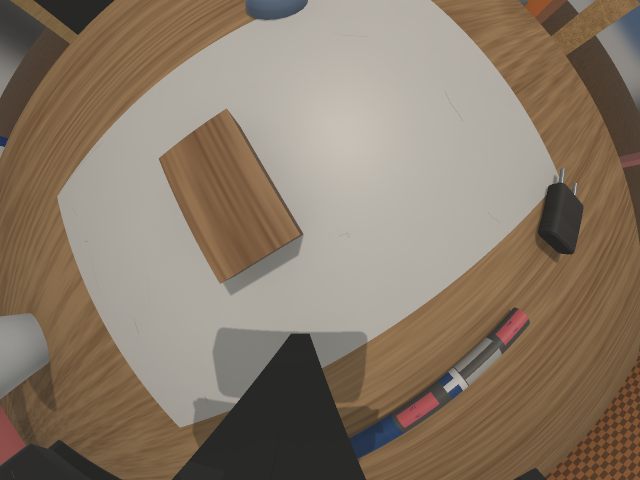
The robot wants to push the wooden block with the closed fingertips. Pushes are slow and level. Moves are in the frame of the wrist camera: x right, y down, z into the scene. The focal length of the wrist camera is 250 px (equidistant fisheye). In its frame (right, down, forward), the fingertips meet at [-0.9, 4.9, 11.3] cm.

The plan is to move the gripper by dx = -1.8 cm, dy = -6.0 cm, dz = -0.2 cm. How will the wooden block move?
It slides, and turns counterclockwise by about 10° (seen from above).

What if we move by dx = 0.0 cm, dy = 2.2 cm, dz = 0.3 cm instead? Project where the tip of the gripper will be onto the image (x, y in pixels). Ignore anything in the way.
[302, 376]
